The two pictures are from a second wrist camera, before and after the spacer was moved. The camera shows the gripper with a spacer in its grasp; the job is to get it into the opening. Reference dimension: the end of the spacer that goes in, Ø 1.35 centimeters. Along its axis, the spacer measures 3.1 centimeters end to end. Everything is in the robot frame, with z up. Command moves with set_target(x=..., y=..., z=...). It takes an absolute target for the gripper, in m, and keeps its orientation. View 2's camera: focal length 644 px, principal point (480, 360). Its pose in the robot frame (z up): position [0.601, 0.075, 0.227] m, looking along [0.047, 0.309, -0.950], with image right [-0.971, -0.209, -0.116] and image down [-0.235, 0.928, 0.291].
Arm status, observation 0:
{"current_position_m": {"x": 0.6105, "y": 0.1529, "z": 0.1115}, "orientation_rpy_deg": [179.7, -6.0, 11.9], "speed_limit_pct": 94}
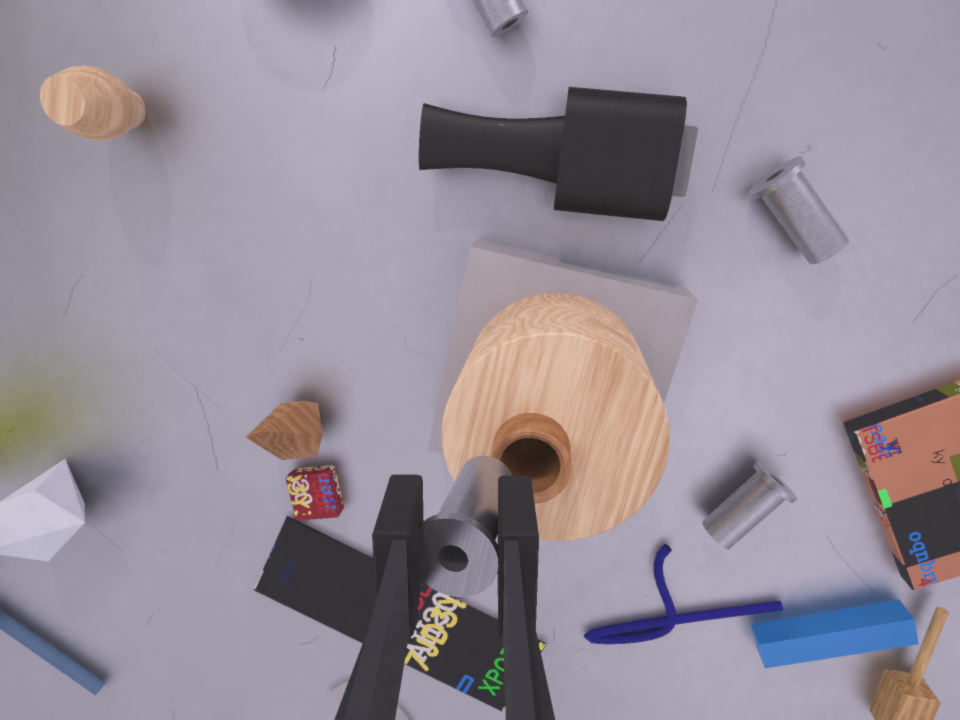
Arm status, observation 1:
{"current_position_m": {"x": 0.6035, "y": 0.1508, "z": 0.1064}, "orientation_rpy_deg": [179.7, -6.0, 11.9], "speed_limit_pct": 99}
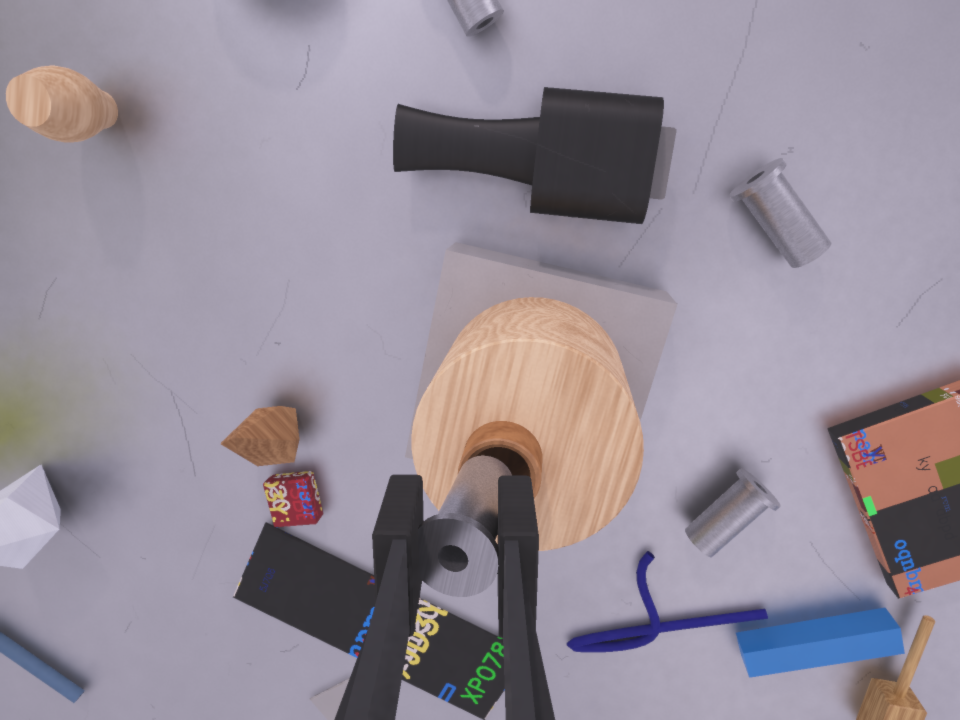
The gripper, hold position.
set_target(x=0.6035, y=0.1508, z=0.1064)
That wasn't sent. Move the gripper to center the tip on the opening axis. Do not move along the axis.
set_target(x=0.6006, y=0.1508, z=0.1064)
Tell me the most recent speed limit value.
99%
